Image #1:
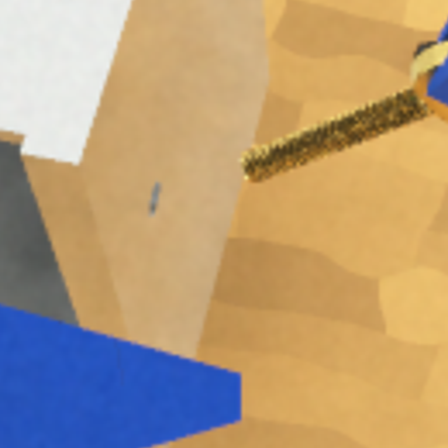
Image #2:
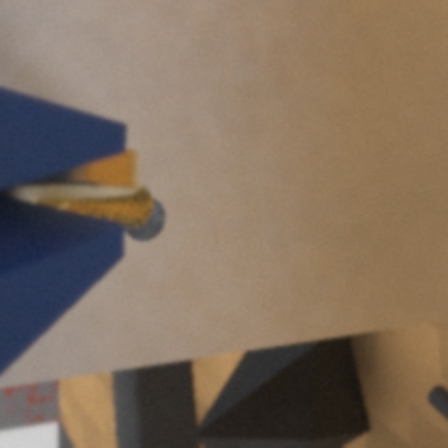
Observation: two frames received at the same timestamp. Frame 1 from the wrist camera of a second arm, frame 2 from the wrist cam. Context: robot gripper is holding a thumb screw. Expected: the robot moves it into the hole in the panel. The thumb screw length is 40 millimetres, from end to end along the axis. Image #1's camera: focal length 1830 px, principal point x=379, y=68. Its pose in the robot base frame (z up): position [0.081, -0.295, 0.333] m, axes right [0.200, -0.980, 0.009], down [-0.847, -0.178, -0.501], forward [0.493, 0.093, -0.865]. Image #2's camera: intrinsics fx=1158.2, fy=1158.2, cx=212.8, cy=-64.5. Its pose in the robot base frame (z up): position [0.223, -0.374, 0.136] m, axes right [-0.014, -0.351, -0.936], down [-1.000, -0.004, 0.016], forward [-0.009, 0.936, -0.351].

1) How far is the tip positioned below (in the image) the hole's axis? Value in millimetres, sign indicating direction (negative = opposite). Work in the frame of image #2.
-5.0
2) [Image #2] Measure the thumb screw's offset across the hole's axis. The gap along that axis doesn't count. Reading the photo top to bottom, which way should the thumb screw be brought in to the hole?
Toward the bottom
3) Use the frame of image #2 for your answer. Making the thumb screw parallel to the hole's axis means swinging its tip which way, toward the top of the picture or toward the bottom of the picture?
Up
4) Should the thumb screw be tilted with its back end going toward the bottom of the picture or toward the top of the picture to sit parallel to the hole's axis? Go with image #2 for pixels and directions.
Down
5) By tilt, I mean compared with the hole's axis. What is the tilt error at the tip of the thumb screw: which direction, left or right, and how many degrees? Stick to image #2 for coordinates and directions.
Right, 29°
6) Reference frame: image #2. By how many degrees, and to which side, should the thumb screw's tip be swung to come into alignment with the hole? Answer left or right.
29 degrees, left
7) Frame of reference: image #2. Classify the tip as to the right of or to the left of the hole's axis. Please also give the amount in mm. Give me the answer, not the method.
Left, 5.4 mm
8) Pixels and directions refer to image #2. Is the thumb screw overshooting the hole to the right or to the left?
left
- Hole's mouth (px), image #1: x=154, y=199
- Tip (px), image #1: x=248, y=167
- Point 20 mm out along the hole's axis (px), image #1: x=290, y=225
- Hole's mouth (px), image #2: x=144, y=219
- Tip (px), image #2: x=131, y=204
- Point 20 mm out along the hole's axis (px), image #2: x=201, y=264
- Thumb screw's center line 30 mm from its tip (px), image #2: x=49, y=179
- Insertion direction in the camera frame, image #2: [-0.35, 0.00, 0.94]
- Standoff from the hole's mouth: 12.9 mm
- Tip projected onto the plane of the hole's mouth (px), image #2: x=100, y=180
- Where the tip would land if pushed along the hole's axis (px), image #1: x=160, y=151
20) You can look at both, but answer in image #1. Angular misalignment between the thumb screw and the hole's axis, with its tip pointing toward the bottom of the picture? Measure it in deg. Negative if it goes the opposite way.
28
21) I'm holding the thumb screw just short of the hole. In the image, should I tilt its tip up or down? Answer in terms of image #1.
Up
